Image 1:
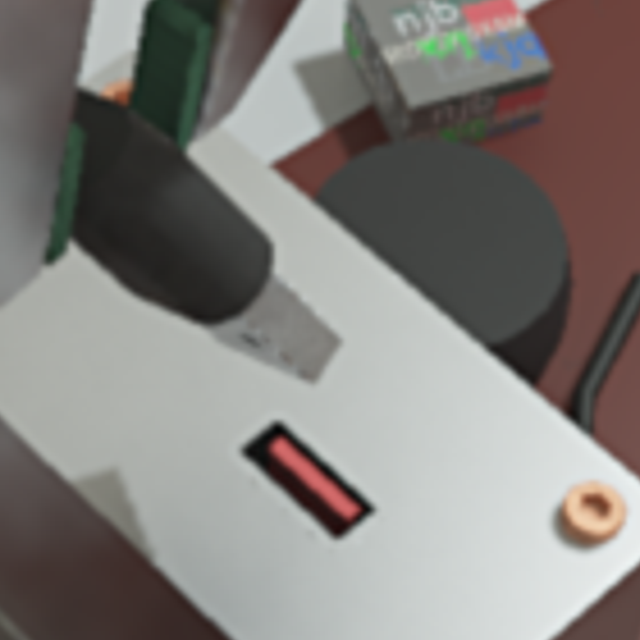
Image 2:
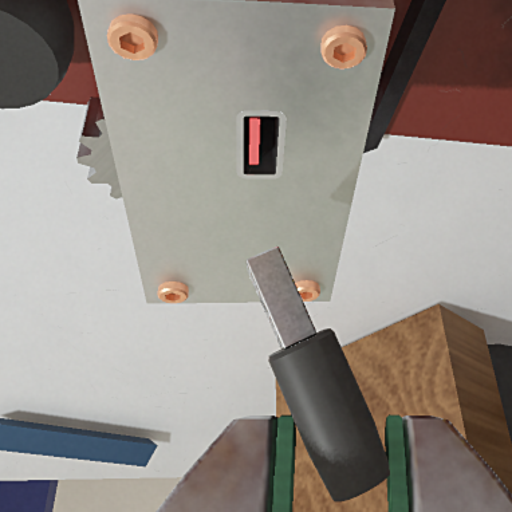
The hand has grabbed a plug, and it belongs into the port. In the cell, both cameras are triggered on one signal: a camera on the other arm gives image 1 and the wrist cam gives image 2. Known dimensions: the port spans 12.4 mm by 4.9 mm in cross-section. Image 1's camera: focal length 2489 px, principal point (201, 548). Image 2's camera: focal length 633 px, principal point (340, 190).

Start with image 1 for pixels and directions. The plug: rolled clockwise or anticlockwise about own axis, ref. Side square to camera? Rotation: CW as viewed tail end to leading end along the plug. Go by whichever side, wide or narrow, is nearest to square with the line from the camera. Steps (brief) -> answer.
Across its leading end, its midline runs from (265, 365) to (296, 318)
Square to the camera, that would run from (261, 362) to (300, 321)
So it's rolled about 14° anticlockwise
=> anticlockwise
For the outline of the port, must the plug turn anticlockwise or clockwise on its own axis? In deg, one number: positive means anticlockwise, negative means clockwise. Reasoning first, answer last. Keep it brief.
Across its leading end, its midline runs from (265, 365) to (296, 318)
Matched to the port, that would run from (263, 363) to (298, 319)
So it's rolled about 7° anticlockwise
=> -7
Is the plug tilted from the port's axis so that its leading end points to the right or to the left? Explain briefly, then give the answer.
Leading end at (280, 341)
20 mm back along its center line: (141, 211)
If it were straight, that would be at (293, 187)
The difference has a component of 150.6 px to the left
At about 13.53 px/mm, that's 150.6 / 13.53 = 11.1 mm
Its tail end leans asin(11.1 / 20) = 34° that way, so its leading end points to the right
=> right
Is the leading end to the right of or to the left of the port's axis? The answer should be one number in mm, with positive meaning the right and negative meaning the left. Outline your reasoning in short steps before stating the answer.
Leading end at (280, 341), port at (307, 479)
Gap along the axis ≈ 16.4 mm
Pushed straight in, it lands at (271, 449)
Its miss has a component of 38.2 px to the left
Scale that way ≈ 11.67 px/mm
Offset = 38.2 / 11.67 = 3.3 mm
=> -3.3
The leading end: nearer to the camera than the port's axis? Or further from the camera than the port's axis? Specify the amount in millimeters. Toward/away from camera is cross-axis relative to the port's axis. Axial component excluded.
further, 2.6 mm
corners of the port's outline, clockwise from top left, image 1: (236, 450), (277, 417), (379, 509), (337, 543)
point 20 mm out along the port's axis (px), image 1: (321, 347)
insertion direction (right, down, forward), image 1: [-0.02, 0.49, 0.87]
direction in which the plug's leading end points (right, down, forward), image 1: [0.54, 0.42, 0.73]
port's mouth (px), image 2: (260, 146)
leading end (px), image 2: (261, 258)
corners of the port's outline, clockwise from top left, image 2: (243, 115), (279, 116), (275, 174), (243, 174)
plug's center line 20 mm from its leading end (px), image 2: (323, 400)
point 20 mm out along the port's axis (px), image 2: (261, 264)
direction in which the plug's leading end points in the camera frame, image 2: [-0.42, -0.89, 0.16]
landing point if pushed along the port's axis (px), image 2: (261, 165)
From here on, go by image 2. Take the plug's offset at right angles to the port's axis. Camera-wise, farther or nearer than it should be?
Farther
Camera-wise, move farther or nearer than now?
Nearer
